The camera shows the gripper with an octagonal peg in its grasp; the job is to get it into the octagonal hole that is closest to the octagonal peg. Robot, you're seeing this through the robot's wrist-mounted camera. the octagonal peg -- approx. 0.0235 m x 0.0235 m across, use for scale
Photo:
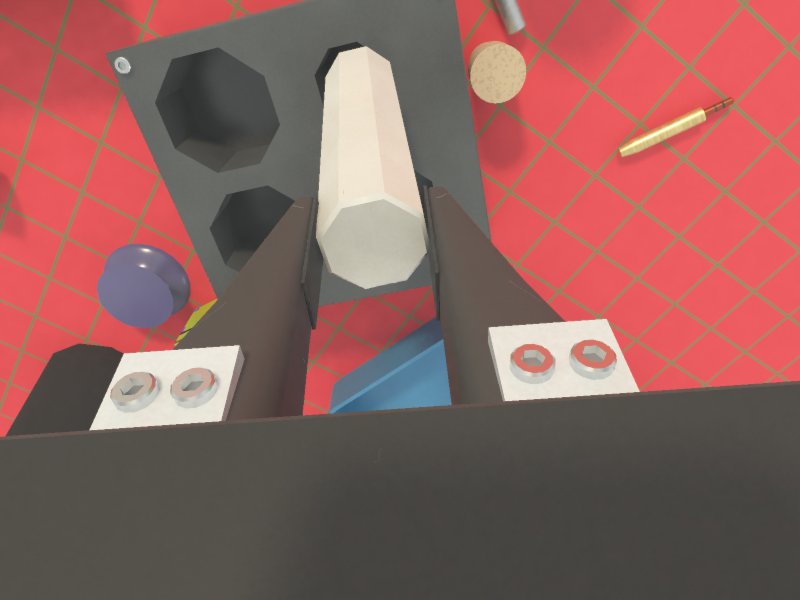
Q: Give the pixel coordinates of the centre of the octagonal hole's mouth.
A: [351, 82]

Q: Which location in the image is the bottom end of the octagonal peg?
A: [360, 82]

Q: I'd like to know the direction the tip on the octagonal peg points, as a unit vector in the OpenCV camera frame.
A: [-0.08, -0.64, 0.77]

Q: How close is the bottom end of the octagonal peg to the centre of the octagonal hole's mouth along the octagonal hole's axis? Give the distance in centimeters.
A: Hard to tell from nearly end-on: about 0.60 to 3.10 cm. A look from the side would settle it.

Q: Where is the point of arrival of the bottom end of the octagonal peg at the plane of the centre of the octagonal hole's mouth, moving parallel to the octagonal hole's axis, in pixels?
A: [363, 74]

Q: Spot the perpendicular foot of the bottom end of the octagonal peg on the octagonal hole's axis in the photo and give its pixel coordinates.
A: [348, 90]

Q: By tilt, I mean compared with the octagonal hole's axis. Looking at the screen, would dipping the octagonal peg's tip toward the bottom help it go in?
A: Yes

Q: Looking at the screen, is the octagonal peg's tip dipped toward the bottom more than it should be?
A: No

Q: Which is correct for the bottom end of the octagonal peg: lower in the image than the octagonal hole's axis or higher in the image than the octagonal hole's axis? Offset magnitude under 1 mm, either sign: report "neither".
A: Higher

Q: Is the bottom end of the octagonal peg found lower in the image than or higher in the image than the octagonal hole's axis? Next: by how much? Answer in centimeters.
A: 0.27 cm higher

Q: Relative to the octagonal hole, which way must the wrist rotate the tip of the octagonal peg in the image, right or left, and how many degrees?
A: Right, 5.1 degrees

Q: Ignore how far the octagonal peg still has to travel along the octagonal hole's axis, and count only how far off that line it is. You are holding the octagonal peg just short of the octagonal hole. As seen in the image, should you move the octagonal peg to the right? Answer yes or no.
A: No

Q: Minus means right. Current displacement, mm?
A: -4.7 mm
